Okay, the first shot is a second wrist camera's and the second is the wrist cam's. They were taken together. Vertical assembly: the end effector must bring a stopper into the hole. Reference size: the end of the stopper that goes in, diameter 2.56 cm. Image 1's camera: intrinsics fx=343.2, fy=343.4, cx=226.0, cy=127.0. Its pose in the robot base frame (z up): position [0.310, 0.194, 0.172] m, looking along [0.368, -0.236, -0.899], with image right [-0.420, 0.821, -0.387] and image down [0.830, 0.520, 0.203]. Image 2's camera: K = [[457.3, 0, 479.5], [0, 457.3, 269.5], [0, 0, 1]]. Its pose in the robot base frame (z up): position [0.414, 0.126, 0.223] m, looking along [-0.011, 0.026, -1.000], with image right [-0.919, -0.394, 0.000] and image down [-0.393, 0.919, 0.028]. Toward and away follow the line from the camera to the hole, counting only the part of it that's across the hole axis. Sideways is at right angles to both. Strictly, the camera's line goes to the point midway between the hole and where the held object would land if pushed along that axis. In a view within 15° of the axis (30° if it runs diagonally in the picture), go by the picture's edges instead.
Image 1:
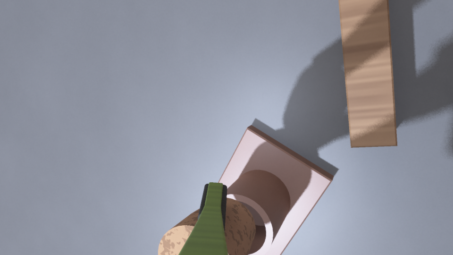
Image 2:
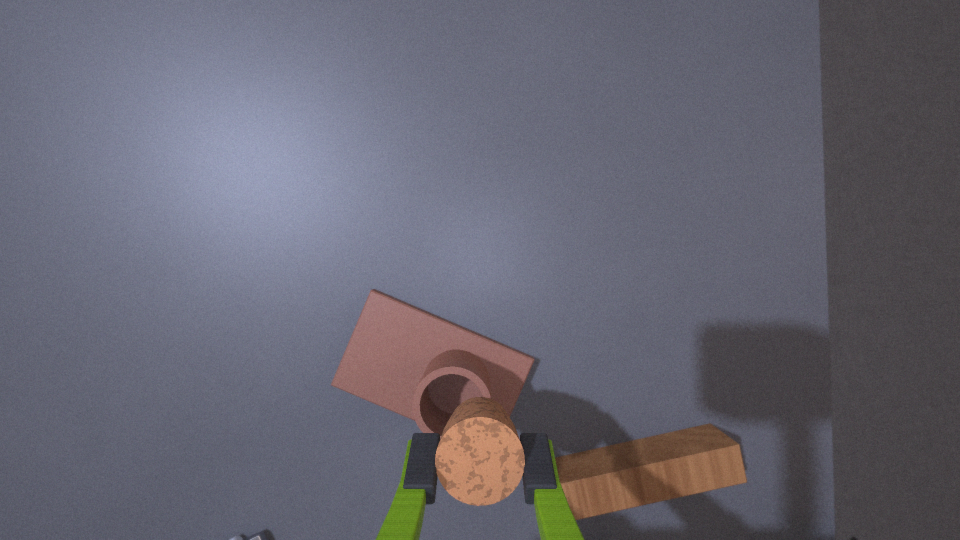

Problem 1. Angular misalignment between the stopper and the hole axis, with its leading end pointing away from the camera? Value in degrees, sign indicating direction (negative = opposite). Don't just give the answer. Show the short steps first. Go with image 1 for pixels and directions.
Leading end at (228, 224)
10 mm back along its center line: (218, 236)
If it were straight, that would be at (218, 236)
The difference has a component of 0.0 px away from the camera
At about 2.24 px/mm, that's 0.0 / 2.24 = 0.0 mm
Its back end leans asin(0.0 / 10) = 0° that way
=> 0

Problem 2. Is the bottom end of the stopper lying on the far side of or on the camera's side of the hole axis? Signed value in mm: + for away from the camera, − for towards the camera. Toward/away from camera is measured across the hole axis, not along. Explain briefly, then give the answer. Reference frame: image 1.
Image 1: leading end at (228, 224), hole at (238, 228)
Image 2: leading end at (479, 426), hole at (451, 406)
Let g be the gap along the axis, d the offset away from image 1's camera, and s the offset to the right in image 1
s ≈ -3.9 mm
In image 1 it looks 1.1 mm out along the axis: 0.58 g + 0.82 d + 0.02 s = 1.1
In image 2 it looks 11.4 mm across the axis (right is positive): -0.94 d - 0.33 s = 11.4
Solving: g = 17.2 mm, d = -10.8 mm
=> -10.8

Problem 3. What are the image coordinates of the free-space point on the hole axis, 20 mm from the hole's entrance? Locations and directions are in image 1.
(219, 252)

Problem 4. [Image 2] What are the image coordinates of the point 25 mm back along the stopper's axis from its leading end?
(479, 456)

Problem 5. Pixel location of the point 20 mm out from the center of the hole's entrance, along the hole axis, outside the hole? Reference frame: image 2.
(448, 424)

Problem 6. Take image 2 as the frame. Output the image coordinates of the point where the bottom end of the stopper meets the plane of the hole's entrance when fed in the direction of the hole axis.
(479, 410)

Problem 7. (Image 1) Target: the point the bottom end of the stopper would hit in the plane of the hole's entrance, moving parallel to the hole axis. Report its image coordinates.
(243, 206)
